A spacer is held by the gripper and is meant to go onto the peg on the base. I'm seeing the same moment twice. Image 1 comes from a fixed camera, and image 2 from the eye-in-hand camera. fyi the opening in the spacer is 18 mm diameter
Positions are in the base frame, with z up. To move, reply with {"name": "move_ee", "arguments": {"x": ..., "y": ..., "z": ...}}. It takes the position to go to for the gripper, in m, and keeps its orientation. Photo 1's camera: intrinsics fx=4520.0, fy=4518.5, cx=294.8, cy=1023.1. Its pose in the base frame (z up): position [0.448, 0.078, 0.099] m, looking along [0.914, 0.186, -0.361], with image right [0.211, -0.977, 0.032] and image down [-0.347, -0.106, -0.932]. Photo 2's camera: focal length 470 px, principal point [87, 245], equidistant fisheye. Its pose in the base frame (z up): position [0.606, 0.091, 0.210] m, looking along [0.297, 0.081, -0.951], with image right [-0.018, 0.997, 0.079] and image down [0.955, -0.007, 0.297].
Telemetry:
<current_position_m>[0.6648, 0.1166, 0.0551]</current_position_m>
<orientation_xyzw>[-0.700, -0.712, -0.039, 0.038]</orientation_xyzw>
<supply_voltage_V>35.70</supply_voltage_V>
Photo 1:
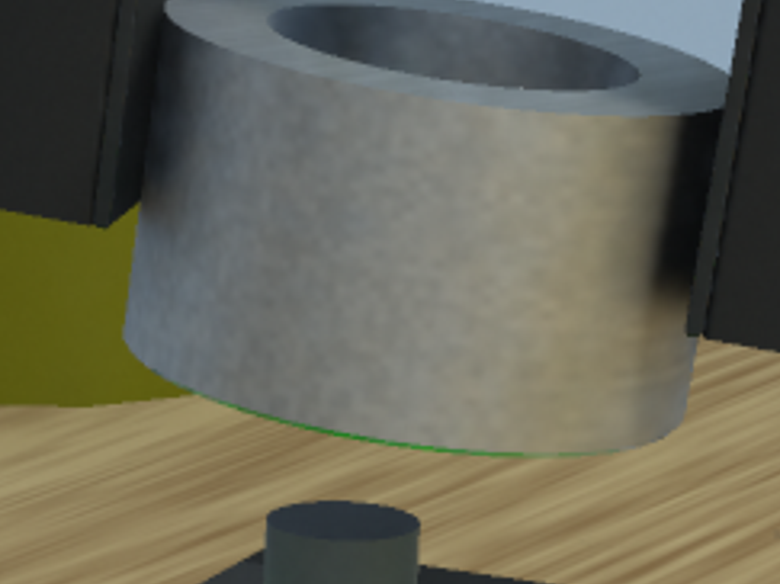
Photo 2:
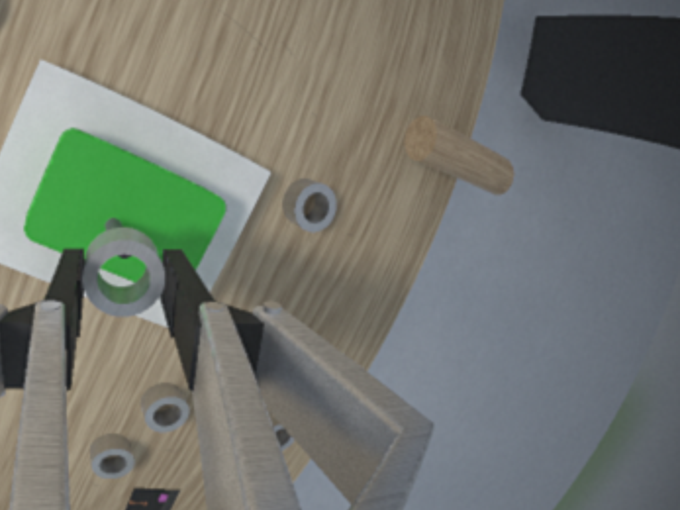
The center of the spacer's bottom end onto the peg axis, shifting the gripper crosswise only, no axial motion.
{"name": "move_ee", "arguments": {"x": 0.6614, "y": 0.1187, "z": 0.0551}}
